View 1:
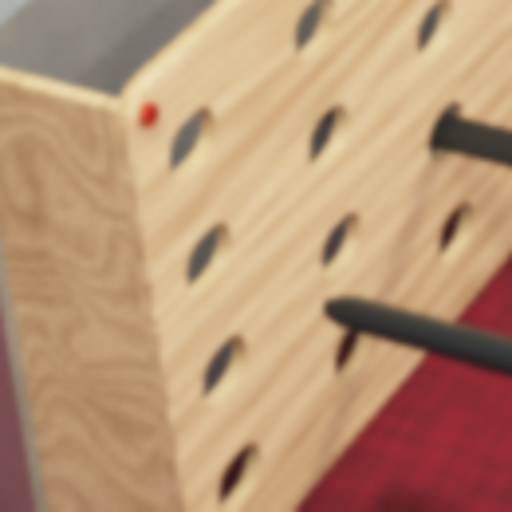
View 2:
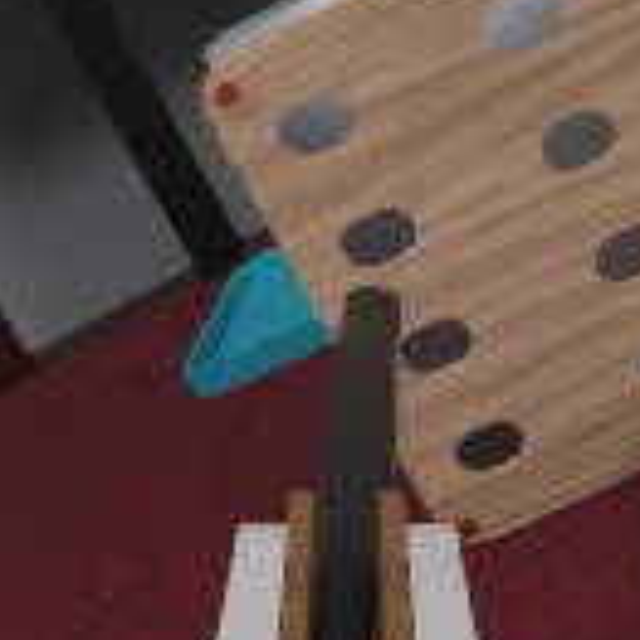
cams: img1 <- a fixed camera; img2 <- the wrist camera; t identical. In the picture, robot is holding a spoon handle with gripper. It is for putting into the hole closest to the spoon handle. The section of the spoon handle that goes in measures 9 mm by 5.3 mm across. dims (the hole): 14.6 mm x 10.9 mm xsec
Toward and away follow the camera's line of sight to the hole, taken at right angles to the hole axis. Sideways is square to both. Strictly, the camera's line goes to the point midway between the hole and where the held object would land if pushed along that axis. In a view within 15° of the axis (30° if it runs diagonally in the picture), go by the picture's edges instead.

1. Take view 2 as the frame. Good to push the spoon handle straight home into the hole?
No. Twist the spoon handle 27° anticlockwise, as seen from its back end. Then slide it straight in.
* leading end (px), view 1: (330, 306)
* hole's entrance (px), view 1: (209, 258)
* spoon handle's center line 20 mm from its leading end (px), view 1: (427, 333)
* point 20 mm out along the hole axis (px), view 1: (302, 285)
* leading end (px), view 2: (372, 295)
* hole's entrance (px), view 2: (378, 240)
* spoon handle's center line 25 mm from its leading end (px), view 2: (368, 347)
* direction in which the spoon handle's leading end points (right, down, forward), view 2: [0.05, -0.29, 0.95]
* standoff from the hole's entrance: 26.8 mm
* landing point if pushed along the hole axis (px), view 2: (371, 249)
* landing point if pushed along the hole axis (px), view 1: (203, 268)
